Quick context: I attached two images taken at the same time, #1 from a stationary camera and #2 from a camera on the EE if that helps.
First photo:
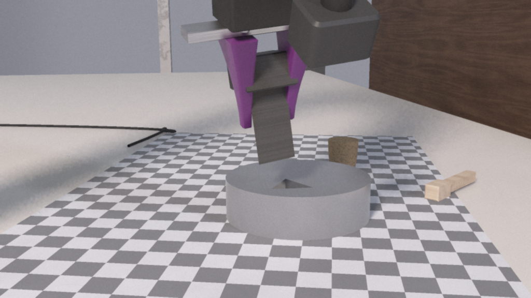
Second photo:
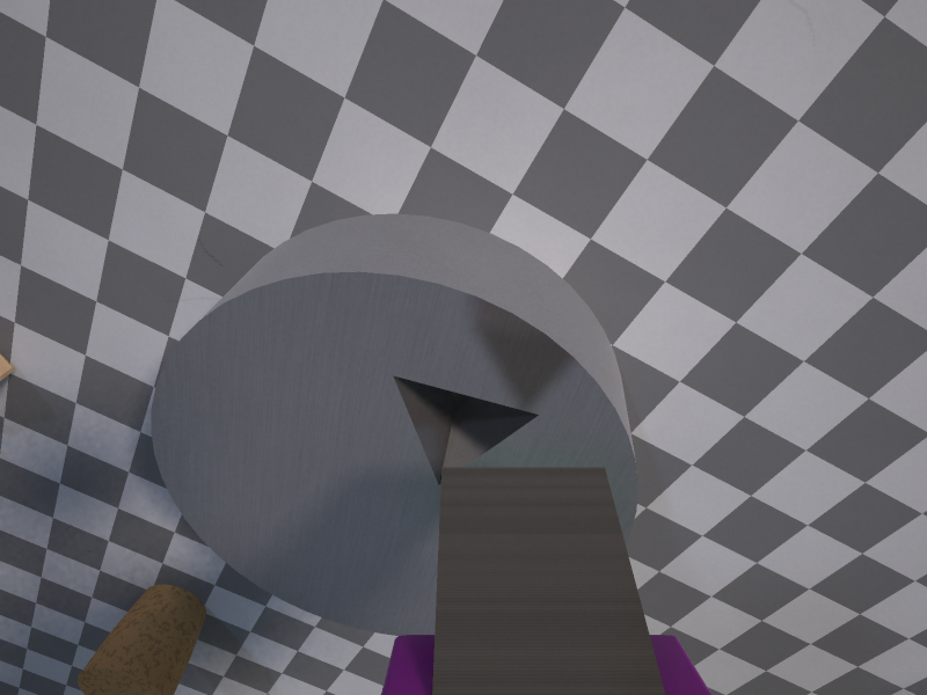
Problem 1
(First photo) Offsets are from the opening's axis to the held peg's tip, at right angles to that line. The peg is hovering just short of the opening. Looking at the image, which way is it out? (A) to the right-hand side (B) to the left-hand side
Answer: B
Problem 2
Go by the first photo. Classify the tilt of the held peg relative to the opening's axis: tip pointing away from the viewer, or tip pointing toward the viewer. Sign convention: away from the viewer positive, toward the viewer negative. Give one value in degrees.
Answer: +1
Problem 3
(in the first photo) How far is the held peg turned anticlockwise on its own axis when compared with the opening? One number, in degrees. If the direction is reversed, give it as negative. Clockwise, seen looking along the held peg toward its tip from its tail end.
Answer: +13
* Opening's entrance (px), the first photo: (289, 185)
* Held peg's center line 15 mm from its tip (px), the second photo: (530, 591)
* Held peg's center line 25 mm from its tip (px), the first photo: (267, 117)
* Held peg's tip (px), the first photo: (273, 158)
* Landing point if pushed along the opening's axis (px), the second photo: (525, 420)
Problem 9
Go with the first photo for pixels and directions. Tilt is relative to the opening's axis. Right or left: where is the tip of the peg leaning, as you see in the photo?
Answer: right
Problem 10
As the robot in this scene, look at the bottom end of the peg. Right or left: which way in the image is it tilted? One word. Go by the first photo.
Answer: right
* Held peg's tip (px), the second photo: (520, 499)
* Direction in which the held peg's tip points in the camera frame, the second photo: [0.00, -0.56, 0.83]
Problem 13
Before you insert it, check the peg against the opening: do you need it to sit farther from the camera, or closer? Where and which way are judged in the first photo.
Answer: Farther
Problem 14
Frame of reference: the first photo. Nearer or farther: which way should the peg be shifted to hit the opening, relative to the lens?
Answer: Farther
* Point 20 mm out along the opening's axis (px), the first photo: (289, 153)
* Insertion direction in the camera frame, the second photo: [0.12, -0.53, 0.84]
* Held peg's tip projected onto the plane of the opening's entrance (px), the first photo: (273, 188)
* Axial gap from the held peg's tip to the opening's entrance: 18 mm
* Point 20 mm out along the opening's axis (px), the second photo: (438, 513)
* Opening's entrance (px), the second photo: (456, 427)
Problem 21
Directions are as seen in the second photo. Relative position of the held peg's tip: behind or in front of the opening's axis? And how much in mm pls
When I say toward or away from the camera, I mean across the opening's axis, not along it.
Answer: 4 mm in front
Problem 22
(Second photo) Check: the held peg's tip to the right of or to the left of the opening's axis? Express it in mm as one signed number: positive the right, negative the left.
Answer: +12
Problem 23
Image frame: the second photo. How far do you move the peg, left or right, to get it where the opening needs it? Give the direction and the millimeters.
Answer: 12 mm left
